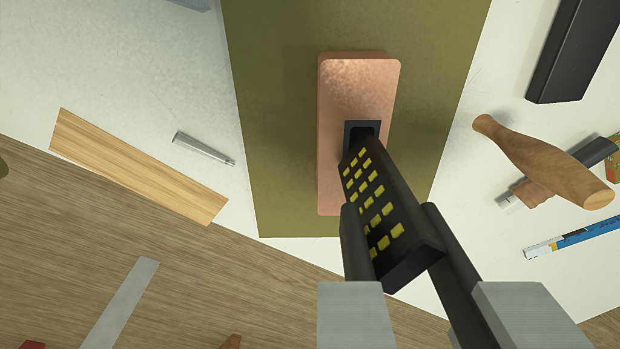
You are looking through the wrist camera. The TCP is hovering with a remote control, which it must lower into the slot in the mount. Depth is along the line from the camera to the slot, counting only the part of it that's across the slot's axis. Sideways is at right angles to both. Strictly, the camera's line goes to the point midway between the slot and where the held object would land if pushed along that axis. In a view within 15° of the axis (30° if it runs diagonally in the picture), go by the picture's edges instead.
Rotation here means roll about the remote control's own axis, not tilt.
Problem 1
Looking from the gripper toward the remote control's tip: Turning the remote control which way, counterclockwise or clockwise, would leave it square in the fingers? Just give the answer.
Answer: counterclockwise
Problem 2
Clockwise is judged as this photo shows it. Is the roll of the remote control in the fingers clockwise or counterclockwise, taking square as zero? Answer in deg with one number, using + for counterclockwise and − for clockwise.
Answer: -32
